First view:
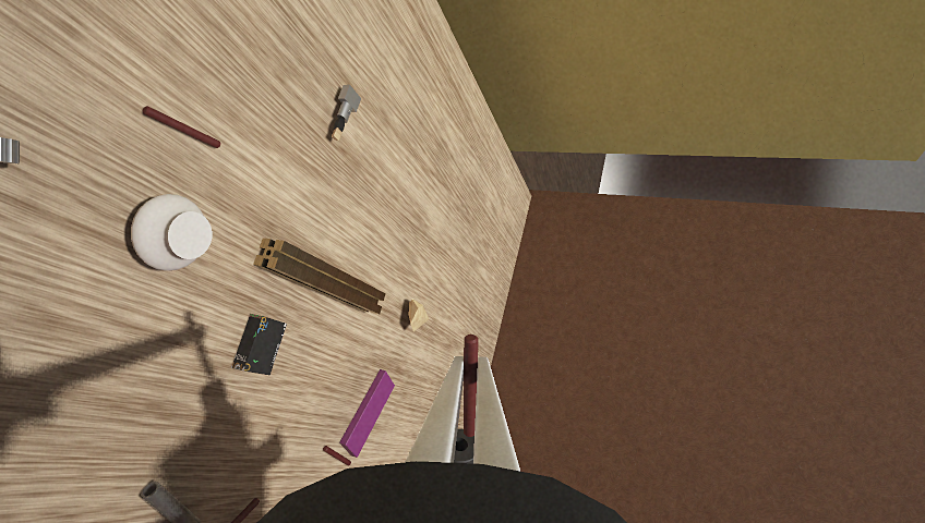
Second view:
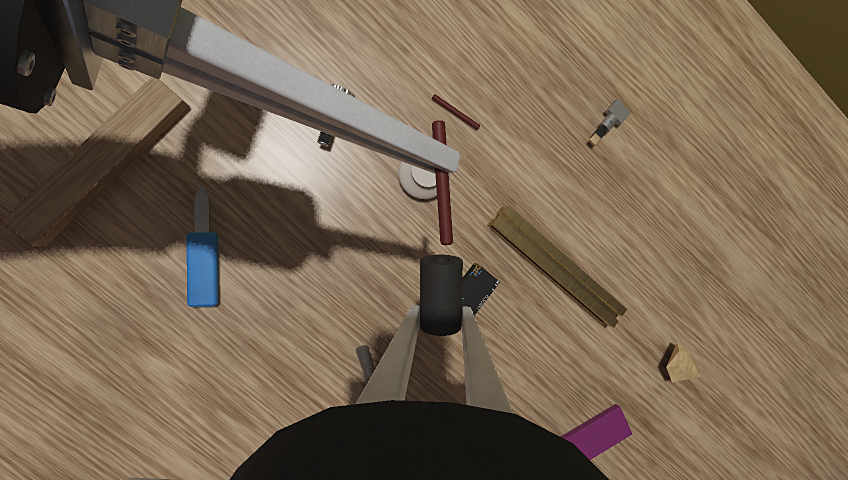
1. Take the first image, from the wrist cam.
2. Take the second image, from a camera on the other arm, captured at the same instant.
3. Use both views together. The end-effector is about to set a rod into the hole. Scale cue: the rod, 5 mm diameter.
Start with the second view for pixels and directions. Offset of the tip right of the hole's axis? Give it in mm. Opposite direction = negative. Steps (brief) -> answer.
Tip at (446, 244), hole at (441, 259)
Gap along the axis ≈ 6.6 mm
Pushed straight in, it lands at (446, 261)
Its miss has a component of 5.2 px right
Scale that way ≈ 2.55 px/mm
Offset = 5.2 / 2.55 = 2.0 mm
Answer: 2.0

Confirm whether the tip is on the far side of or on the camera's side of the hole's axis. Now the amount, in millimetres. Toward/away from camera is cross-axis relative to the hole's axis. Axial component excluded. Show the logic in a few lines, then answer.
The second view: tip at (446, 244), hole at (441, 259)
The first view: tip at (469, 433), hole at (459, 444)
Let g be the gap along the axis, d the offset away from the second view's camera, and s the offset to the right in the second view
s ≈ 2.0 mm
In the second view it looks 5.8 mm out along the axis: 0.97 g + 0.25 d = 5.8
In the first view it looks 3.2 mm across the axis (right is positive): -0.85 d + 0.52 s = 3.2
Solving: g = 6.6 mm, d = -2.5 mm
Answer: 2.5 mm to the camera's side

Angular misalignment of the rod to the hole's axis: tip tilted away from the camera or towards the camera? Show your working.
If it were straight, the rod would be seen about 77° from end-on
It's seen about 82° from end-on
Its back end leans 82 - 77 = 5° away from the camera, so its tip points towards the camera
Answer: Towards

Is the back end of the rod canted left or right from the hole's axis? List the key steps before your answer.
Tip at (446, 244)
30 mm back along its center line: (441, 166)
If it were straight, that would be at (448, 166)
The difference has a component of 6.7 px left
At about 2.67 px/mm, that's 6.7 / 2.67 = 2.5 mm
Its back end leans asin(2.5 / 30) = 5° that way, so its tip points right
Answer: Left
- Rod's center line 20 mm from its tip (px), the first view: (470, 394)
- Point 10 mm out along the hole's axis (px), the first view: (462, 426)
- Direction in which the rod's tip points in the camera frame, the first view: [0.00, 0.87, 0.48]
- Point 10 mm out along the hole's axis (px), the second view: (441, 234)
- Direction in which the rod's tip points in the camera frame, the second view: [0.08, 0.99, 0.12]
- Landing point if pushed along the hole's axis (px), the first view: (467, 444)

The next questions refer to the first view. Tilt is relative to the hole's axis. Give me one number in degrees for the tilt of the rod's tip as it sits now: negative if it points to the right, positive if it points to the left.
-7°

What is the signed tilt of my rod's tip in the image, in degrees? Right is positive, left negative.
7°

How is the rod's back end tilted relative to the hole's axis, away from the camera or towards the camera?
Towards

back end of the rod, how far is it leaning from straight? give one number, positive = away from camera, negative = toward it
-2°
